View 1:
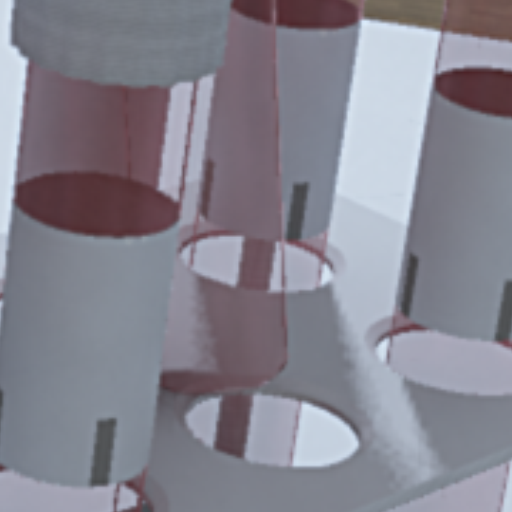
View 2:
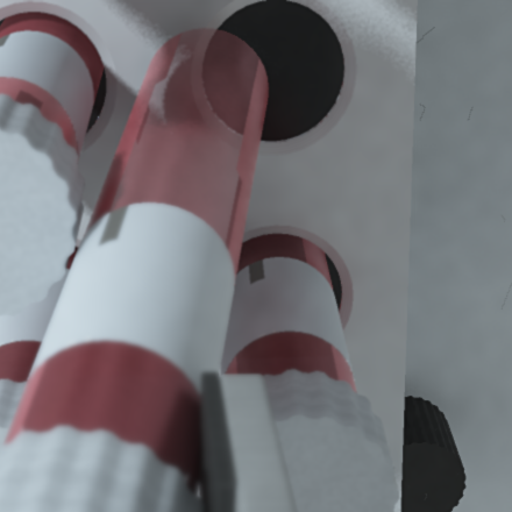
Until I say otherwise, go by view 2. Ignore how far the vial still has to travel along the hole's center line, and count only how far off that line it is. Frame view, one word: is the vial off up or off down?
down

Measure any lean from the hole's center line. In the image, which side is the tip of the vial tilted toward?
Right

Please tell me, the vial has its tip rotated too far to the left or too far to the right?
Too far to the right.

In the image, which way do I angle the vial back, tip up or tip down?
Tip down

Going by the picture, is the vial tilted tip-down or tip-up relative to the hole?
tip-up

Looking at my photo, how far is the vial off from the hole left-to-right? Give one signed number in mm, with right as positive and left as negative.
-9.9 mm

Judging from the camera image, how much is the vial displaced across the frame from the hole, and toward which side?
9.9 mm toward the left

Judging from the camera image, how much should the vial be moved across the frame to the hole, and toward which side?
9.9 mm toward the right
